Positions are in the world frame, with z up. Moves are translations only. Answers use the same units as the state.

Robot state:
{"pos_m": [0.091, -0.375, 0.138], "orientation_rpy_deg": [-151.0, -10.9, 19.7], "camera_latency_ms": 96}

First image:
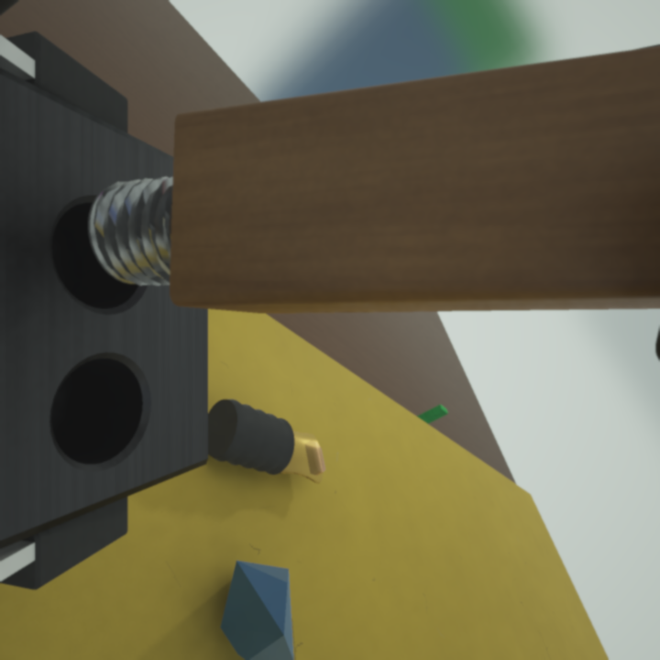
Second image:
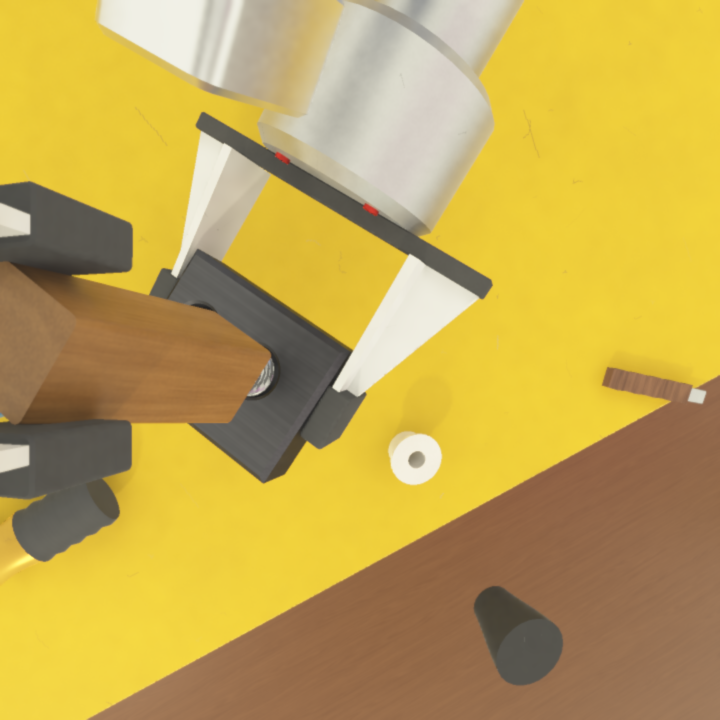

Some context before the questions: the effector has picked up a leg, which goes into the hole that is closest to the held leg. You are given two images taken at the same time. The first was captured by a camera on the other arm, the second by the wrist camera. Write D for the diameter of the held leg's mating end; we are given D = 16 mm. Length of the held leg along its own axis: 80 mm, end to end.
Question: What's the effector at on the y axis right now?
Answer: -0.375
